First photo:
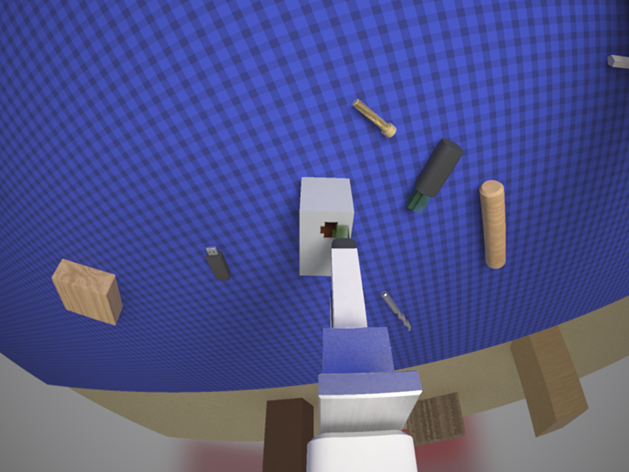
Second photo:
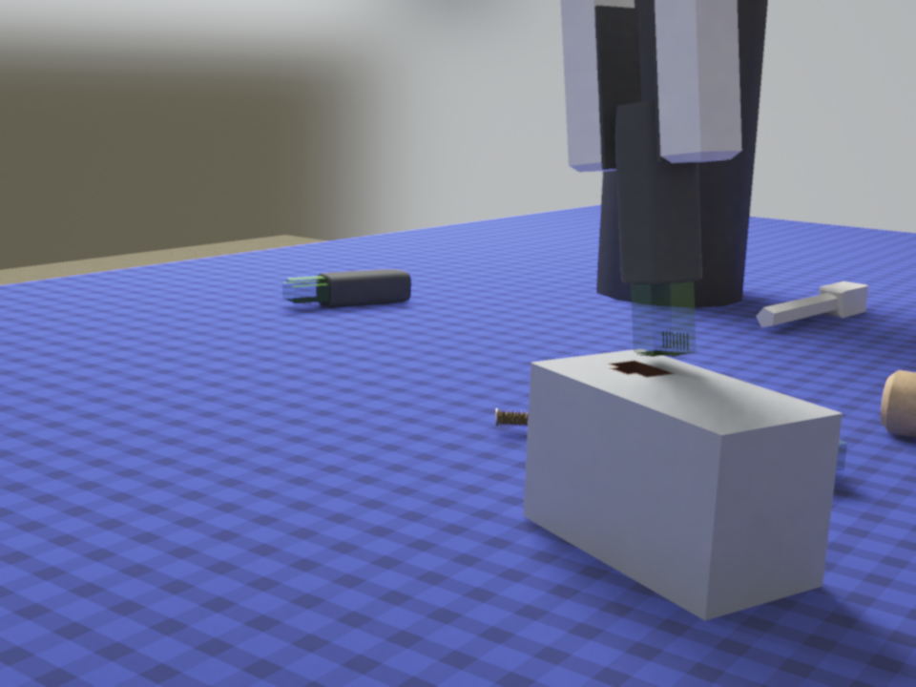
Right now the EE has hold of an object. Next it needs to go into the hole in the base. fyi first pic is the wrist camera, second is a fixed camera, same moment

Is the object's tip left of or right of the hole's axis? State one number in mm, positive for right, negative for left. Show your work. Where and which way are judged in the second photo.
Tip at [664, 353], hole at [640, 368]
Gap along the axis ≈ 2.6 mm
Pushed straight in, it lands at [663, 365]
Its miss has a component of 22.7 px right
Scale that way ≈ 4.92 px/mm
Offset = 22.7 / 4.92 = 4.6 mm
So: 4.6
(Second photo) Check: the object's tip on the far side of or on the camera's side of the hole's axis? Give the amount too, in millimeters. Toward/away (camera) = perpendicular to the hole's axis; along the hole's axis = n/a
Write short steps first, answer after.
The second photo: tip at [664, 353], hole at [640, 368]
The first photo: tip at [342, 233], hole at [330, 230]
Let g be the gap along the axis, d the offset away from the second photo's camera, and s the offset to the right in the second photo
s ≈ 4.6 mm
In the second photo it looks 3.6 mm out along the axis: 0.97 g + 0.24 d = 3.6
In the first photo it looks 6.5 mm across the axis (right is positive): 0.74 d + 0.67 s = 6.5
Solving: g = 2.6 mm, d = 4.6 mm
So: 4.6 mm to the far side
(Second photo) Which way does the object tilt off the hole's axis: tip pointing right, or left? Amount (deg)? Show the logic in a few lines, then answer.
Tip at [664, 353]
50 mm back along its center line: [654, 108]
If it were straight, that would be at [683, 107]
The difference has a component of 28.5 px left
At about 5.07 px/mm, that's 28.5 / 5.07 = 5.6 mm
Its tail end leans asin(5.6 / 50) = 6° that way, so its tip points right
So: 6° right
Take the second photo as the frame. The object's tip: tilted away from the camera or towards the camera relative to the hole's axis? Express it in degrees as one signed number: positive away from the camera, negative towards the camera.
-6
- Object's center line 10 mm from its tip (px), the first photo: [342, 243]
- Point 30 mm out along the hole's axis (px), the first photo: [332, 269]
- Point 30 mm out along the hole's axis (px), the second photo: [651, 222]
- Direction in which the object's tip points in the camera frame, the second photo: [0.06, 0.99, 0.11]
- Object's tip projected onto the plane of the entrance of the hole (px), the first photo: [341, 230]
